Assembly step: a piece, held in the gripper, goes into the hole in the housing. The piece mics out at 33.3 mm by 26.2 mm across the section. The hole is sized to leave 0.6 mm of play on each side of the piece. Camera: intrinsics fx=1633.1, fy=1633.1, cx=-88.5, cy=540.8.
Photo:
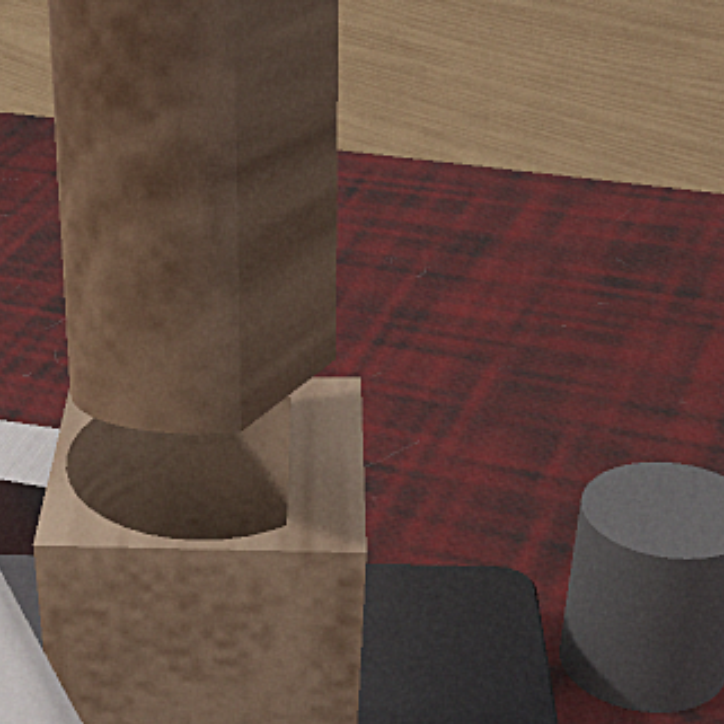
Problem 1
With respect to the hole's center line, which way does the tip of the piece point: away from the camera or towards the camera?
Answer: towards

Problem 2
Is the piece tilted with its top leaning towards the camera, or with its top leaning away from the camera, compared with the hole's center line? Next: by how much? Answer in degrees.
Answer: away, 14°
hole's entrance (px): (205,457)
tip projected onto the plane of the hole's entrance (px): (215,477)

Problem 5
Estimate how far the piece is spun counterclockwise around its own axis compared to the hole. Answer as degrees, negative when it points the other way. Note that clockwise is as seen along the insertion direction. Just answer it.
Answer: -22
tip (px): (213,385)

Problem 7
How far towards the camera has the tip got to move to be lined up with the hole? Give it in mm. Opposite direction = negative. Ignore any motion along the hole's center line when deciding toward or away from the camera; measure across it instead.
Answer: -4.4

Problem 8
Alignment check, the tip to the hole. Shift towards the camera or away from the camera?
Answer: away
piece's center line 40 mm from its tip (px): (205,29)
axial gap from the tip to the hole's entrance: 13.0 mm
